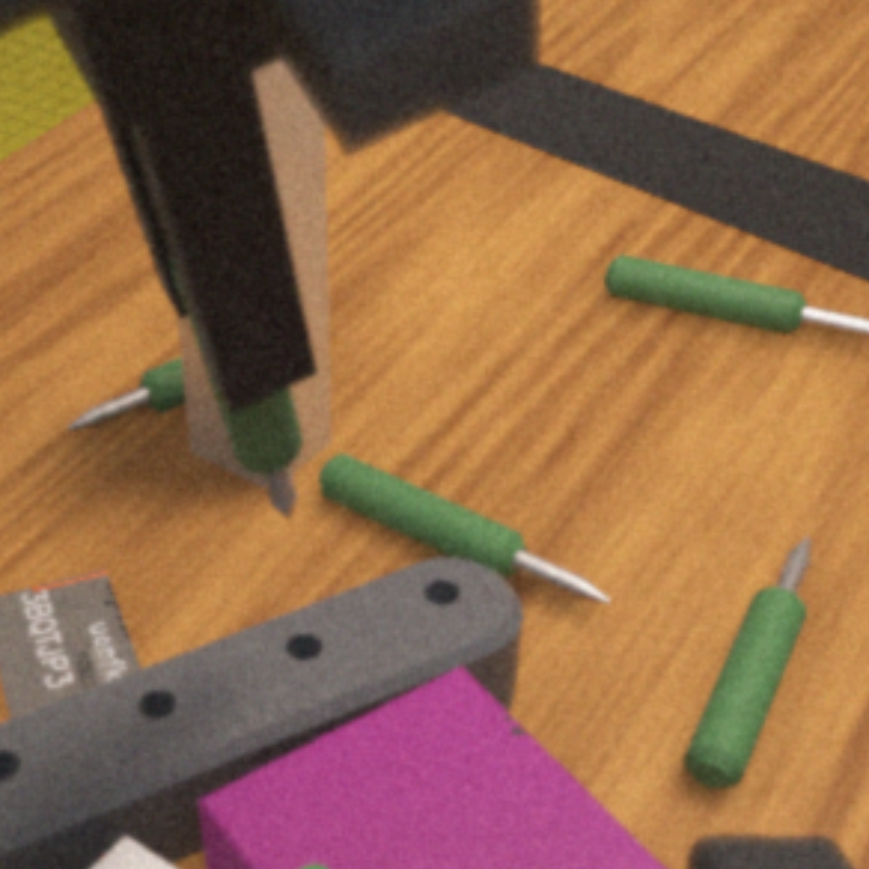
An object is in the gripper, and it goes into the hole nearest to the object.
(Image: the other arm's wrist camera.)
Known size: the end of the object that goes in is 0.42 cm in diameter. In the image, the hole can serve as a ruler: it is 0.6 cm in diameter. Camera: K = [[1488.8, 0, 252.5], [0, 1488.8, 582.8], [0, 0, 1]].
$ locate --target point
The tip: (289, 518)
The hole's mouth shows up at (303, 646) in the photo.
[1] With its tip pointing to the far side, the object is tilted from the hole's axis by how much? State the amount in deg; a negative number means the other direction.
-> 20
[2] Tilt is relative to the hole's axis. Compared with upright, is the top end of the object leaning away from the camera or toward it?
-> toward
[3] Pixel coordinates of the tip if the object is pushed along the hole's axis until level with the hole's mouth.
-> (295, 649)
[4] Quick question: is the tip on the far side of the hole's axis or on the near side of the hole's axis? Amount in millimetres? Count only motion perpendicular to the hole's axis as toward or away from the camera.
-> 0.6 mm to the near side
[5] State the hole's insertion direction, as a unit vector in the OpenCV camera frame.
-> [0.05, 0.73, 0.69]
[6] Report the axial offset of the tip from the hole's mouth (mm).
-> 27.8
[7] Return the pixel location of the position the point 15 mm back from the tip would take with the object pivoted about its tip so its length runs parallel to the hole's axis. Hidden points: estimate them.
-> (285, 437)
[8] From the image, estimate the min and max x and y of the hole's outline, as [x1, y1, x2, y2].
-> [285, 633, 322, 660]
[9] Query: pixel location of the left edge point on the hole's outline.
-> (285, 647)
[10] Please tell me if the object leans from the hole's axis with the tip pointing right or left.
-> right
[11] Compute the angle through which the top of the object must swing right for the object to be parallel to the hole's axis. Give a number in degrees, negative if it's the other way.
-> 7
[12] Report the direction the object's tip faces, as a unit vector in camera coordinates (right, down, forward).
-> [0.16, 0.44, 0.88]
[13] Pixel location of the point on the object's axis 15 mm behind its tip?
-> (274, 466)
